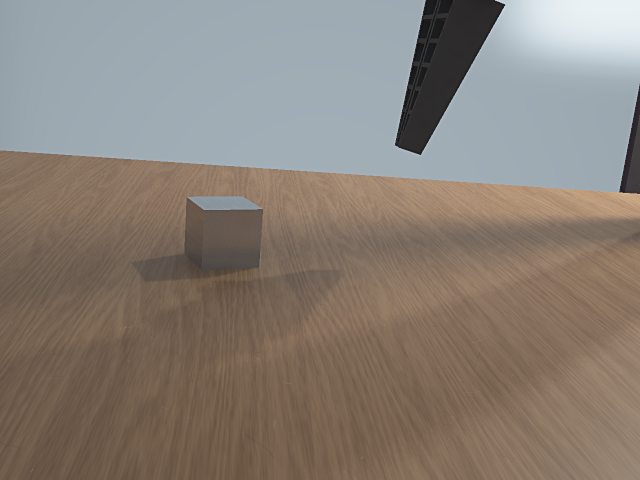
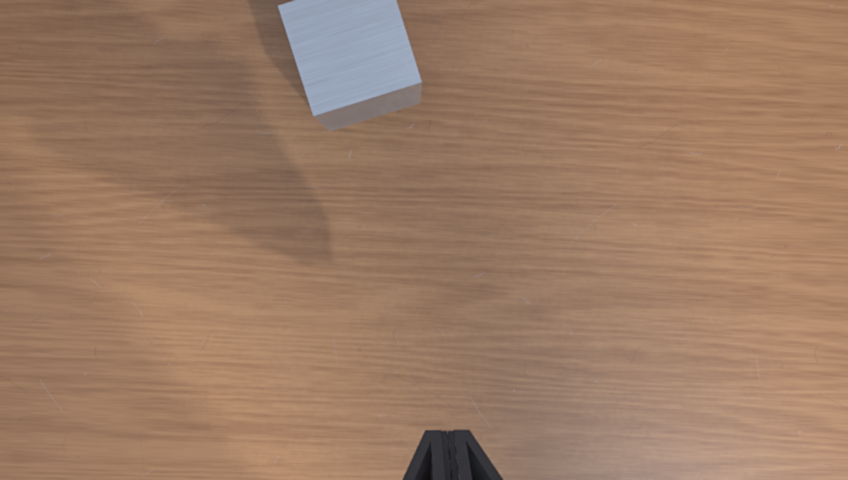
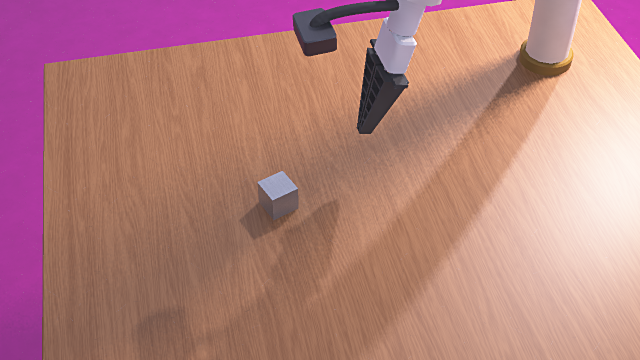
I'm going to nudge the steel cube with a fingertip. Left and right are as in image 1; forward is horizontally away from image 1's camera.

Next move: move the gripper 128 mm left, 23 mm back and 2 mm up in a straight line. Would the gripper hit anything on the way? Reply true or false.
false
